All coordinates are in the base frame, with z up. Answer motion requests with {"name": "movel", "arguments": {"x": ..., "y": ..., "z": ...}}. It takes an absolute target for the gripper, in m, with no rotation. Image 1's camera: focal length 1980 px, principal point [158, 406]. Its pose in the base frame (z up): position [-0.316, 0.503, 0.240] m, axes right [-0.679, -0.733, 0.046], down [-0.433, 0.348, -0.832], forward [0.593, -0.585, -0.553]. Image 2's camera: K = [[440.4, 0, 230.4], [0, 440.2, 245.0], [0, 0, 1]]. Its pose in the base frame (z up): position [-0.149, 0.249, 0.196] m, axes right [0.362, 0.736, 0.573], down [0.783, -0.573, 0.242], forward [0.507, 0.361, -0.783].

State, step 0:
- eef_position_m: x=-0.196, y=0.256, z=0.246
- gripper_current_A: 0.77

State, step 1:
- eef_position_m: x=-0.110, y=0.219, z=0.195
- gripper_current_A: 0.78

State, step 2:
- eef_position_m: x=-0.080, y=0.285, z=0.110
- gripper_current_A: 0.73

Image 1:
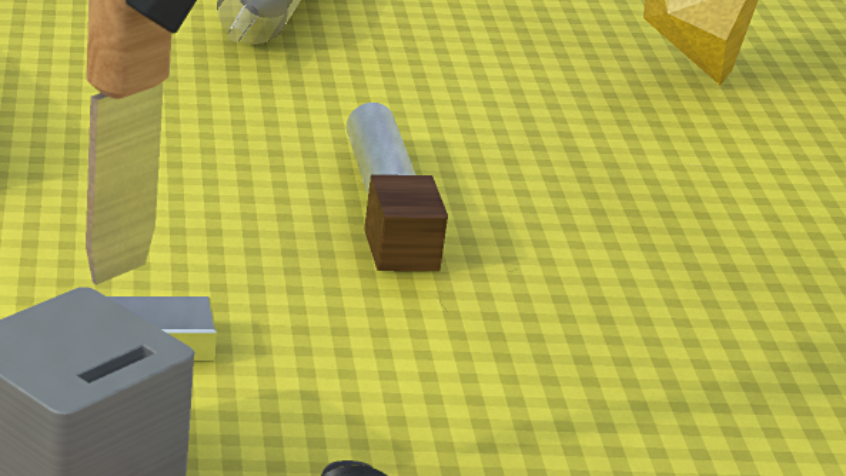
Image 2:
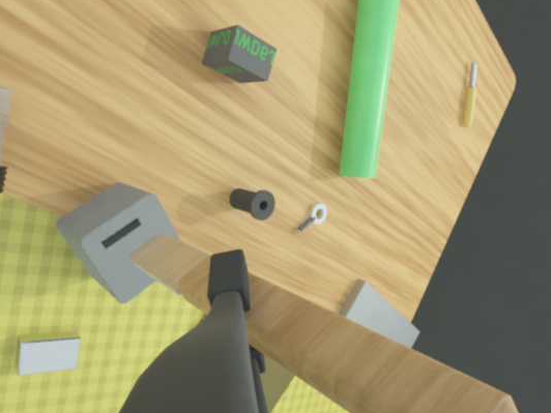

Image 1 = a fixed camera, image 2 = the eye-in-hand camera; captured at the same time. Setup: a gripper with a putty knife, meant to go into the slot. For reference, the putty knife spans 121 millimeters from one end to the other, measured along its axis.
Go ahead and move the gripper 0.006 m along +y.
{"name": "movel", "arguments": {"x": -0.080, "y": 0.291, "z": 0.110}}

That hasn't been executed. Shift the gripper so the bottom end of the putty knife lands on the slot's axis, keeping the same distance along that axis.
{"name": "movel", "arguments": {"x": -0.080, "y": 0.285, "z": 0.110}}
